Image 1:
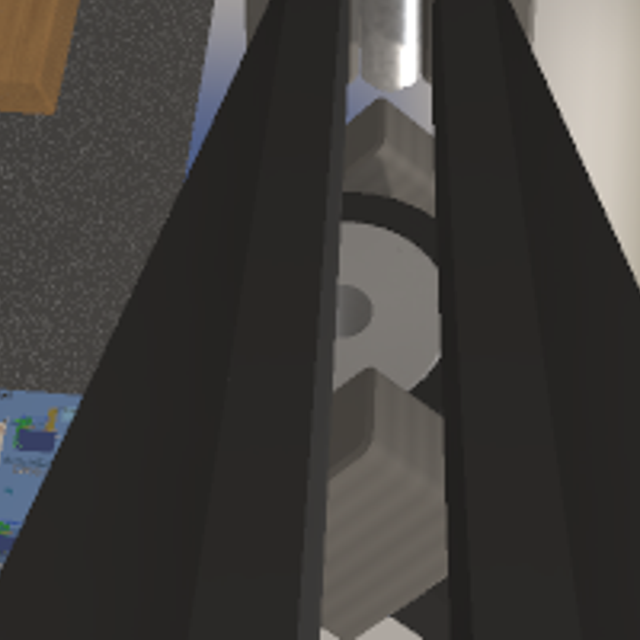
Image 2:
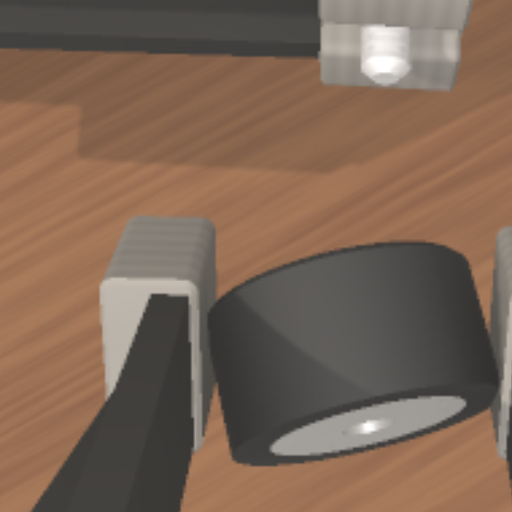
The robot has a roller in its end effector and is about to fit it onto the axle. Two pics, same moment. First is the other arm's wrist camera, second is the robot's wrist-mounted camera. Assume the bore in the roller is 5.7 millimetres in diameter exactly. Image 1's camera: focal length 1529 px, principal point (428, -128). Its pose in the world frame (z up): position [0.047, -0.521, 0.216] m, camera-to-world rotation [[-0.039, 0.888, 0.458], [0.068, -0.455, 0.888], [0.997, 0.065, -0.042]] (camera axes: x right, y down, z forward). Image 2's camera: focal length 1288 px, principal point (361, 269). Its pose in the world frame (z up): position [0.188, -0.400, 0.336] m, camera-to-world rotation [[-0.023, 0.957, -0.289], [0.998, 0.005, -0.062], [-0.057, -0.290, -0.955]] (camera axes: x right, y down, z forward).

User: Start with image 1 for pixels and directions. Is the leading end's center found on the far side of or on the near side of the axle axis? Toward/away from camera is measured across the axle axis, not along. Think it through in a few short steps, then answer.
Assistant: Image 1: leading end at (343, 311), axle at (389, 82)
Image 2: leading end at (336, 290), axle at (385, 78)
Let g be the gap along the axis, d the offset away from image 1's camera, and s the offset to the right in image 1
s ≈ -4.4 mm
In image 1 it looks 21.5 mm out along the axis: 0.82 g - 0.57 d - 0.01 s = 21.5
In image 2 it looks -4.8 mm across the axis (right is positive): 1.0 d + 0.06 s = -4.8
Solving: g = 23.0 mm, d = -4.5 mm
=> near side

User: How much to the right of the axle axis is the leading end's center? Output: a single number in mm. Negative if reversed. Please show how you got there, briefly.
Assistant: Leading end at (343, 311), axle at (389, 82)
Gap along the axis ≈ 23.0 mm
Pushed straight on, it lands at (341, 113)
Its miss has a component of 48.6 px left
Scale that way ≈ 11.16 px/mm
Offset = 48.6 / 11.16 = 4.4 mm
=> -4.4

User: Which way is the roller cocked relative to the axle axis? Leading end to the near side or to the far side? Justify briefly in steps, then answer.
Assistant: Leading end at (343, 311)
10 mm back along its center line: (344, 366)
If it were straight, that would be at (343, 388)
The difference has a component of 19.2 px to the far side
At about 7.6 px/mm, that's 19.2 / 7.6 = 2.5 mm
Its rear end leans asin(2.5 / 10) = 14° that way, so its leading end points to the near side
=> near side
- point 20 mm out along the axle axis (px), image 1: (388, 253)
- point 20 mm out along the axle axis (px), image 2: (381, 252)
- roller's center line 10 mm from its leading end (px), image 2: (357, 380)
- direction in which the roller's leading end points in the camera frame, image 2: [-0.23, -0.93, 0.30]
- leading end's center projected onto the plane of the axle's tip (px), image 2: (342, 94)

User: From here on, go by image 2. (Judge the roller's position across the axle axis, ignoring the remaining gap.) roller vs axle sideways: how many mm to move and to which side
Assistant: 4.7 mm, right

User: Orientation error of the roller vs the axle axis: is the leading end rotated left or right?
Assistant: left

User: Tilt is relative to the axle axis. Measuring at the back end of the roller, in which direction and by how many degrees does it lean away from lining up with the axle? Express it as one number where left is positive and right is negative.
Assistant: -15°
